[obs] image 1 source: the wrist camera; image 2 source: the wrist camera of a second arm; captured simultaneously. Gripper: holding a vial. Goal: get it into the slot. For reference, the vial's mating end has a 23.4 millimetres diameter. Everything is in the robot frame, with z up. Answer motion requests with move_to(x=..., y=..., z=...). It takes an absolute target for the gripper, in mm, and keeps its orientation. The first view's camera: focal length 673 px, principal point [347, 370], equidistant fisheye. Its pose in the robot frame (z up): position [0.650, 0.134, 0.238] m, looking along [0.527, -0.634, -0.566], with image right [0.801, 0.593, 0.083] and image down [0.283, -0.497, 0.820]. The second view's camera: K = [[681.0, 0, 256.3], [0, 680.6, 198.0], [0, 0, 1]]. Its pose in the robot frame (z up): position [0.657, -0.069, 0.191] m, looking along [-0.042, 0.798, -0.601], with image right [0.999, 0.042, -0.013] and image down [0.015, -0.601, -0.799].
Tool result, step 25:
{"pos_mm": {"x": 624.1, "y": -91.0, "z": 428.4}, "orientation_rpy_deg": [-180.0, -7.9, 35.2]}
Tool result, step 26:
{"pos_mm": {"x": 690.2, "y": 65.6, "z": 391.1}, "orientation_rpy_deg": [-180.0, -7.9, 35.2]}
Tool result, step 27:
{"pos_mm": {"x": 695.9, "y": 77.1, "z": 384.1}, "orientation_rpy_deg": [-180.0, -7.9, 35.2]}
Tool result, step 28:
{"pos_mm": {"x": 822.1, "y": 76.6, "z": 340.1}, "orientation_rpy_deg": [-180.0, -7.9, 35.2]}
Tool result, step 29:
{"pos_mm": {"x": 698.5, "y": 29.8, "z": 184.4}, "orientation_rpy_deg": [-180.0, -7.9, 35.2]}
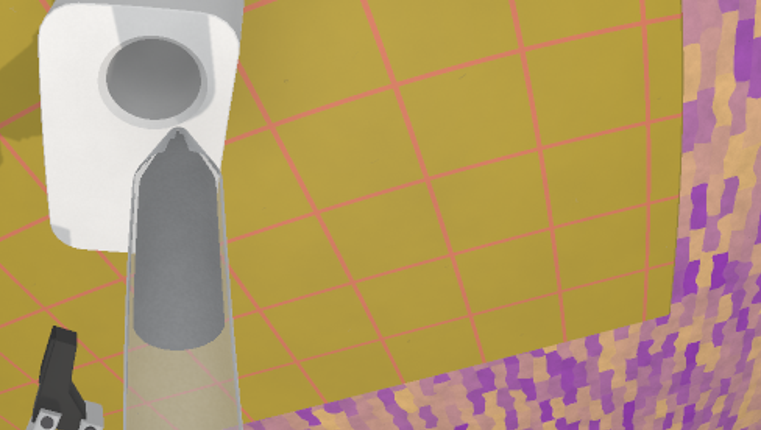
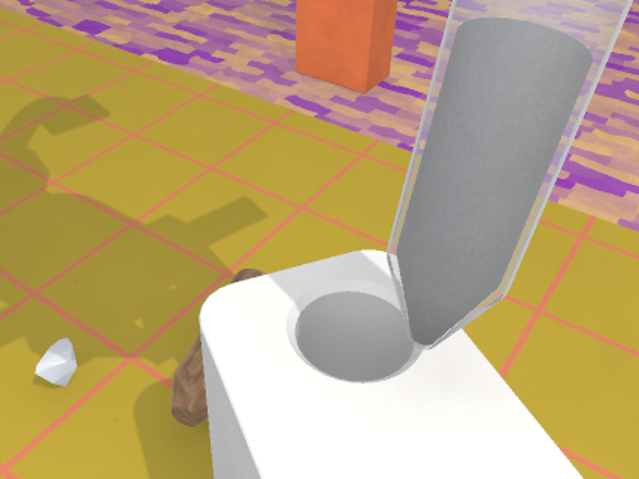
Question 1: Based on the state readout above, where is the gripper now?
{"x": 698.5, "y": 29.8, "z": 184.4}
